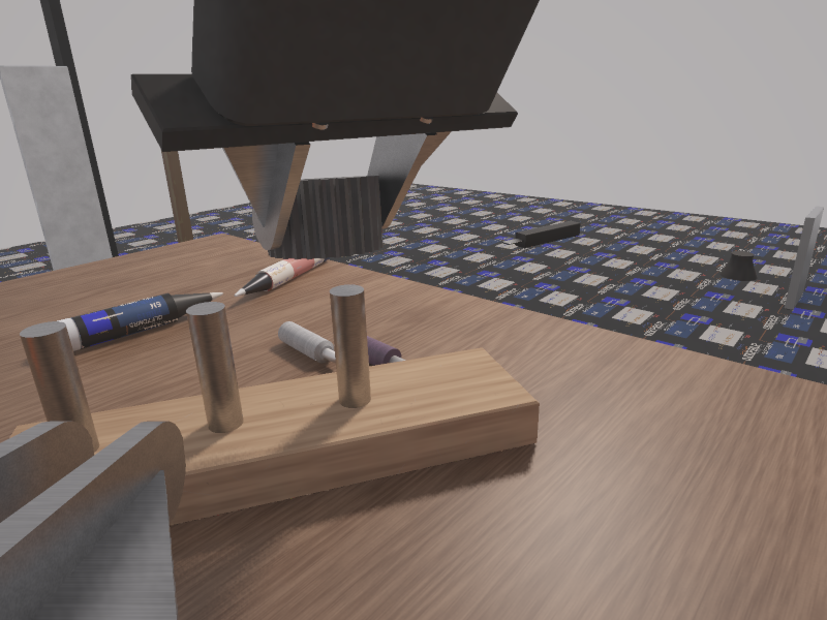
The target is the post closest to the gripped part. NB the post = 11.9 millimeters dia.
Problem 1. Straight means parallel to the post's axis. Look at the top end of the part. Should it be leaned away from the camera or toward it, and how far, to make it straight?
Toward the camera, 7 degrees
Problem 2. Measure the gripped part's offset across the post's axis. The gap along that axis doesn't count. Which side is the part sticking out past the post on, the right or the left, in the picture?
left
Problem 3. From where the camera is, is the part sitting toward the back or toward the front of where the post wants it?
back
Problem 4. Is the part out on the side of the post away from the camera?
Yes
